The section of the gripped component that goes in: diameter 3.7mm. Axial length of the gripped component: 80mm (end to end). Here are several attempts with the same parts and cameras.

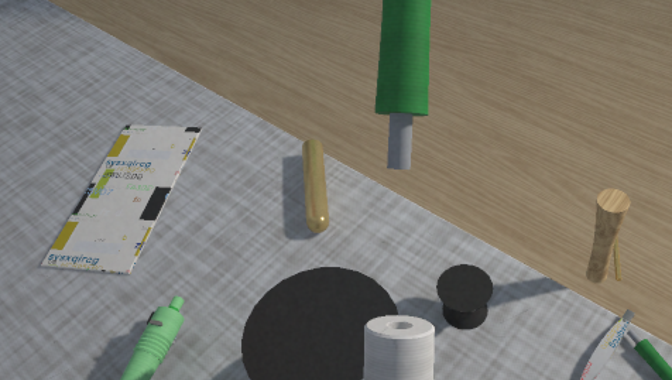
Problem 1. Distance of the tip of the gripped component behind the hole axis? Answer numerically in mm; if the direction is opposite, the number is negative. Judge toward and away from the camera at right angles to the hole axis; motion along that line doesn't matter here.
-3.3
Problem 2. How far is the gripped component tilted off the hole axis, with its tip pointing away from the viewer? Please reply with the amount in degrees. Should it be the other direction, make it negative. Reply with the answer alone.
-4
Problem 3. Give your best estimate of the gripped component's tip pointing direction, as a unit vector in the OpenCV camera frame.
[-0.05, 1.00, 0.03]

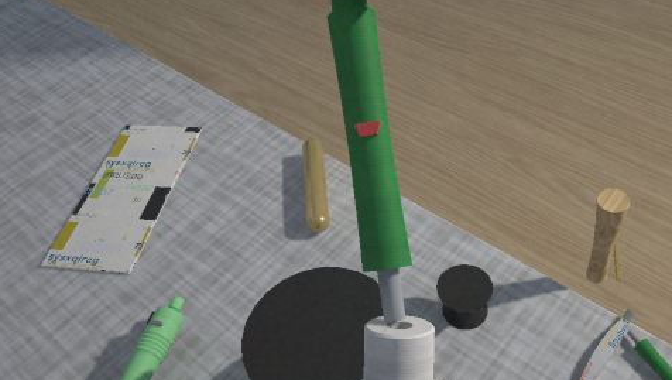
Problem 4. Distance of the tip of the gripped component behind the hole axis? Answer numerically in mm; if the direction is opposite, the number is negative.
0.8
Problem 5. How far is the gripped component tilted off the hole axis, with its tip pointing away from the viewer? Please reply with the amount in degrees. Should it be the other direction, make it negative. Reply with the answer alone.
-11
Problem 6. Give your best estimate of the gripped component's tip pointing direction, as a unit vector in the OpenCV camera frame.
[0.14, 0.99, -0.09]

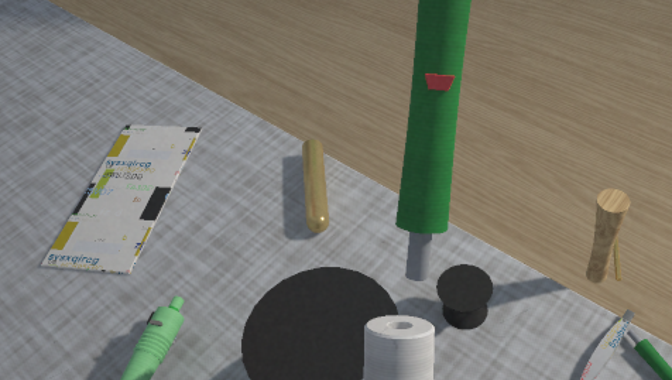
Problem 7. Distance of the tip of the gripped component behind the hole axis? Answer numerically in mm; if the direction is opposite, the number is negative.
-0.9
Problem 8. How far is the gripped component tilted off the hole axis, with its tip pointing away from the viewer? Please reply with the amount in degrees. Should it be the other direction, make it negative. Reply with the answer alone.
6
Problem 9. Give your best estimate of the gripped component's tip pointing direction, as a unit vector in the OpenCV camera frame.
[-0.08, 0.97, 0.21]

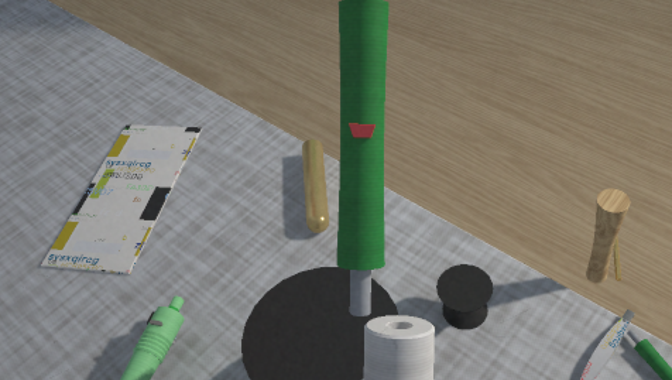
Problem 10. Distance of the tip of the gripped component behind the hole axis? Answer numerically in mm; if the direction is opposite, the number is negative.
5.8
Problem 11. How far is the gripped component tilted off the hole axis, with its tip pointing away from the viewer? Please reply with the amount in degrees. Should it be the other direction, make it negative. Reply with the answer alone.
0
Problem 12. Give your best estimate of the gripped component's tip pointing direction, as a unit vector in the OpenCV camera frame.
[-0.01, 0.99, 0.10]

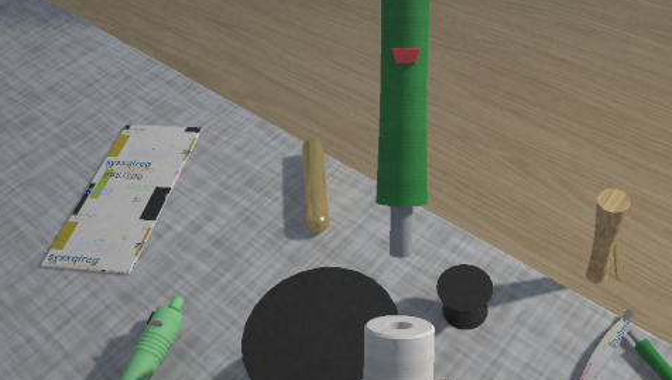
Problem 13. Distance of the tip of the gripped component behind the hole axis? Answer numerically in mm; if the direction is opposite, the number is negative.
0.0
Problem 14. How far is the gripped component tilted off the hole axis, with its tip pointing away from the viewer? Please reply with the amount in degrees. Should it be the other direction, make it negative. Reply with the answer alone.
0
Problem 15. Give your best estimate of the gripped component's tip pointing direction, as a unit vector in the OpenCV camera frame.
[-0.01, 0.99, 0.10]

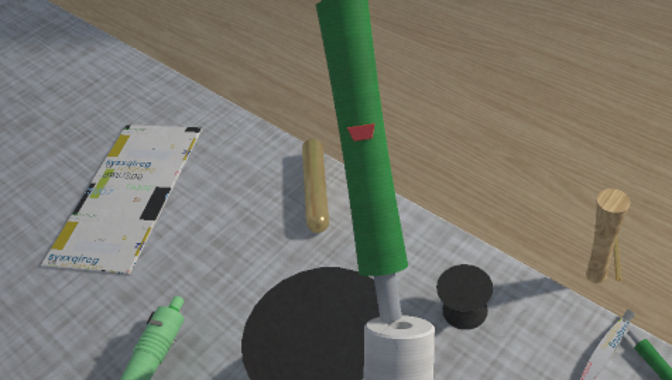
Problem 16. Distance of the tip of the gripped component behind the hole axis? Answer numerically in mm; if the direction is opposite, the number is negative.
2.1
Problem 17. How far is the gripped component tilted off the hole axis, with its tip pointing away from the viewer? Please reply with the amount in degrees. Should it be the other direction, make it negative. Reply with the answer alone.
1
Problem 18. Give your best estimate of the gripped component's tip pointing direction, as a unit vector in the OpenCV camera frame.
[0.15, 0.98, 0.11]

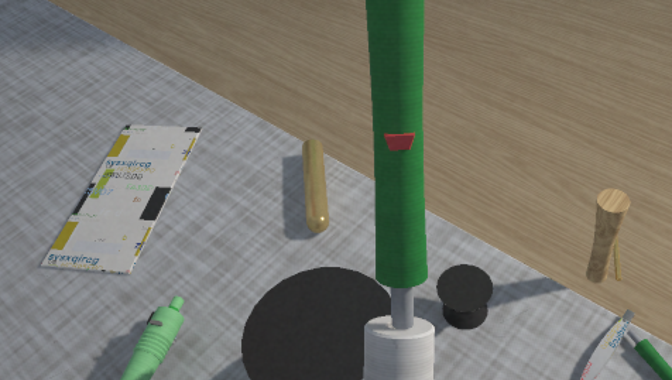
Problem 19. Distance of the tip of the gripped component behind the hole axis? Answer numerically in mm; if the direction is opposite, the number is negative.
-1.0
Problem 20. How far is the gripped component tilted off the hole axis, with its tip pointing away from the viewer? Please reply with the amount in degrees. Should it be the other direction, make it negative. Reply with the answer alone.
12
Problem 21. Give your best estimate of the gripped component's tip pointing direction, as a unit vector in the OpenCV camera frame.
[0.03, 0.95, 0.31]

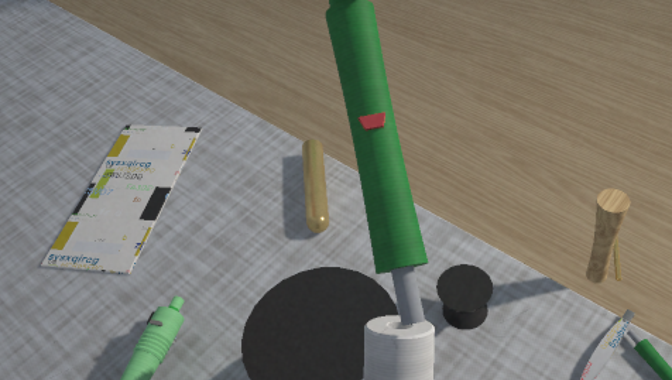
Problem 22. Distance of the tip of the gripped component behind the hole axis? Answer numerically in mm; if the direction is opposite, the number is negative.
-7.2
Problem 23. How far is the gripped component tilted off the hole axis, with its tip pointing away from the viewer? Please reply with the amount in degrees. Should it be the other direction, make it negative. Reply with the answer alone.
-17
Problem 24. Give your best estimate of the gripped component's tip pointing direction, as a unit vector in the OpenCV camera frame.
[0.19, 0.96, -0.19]
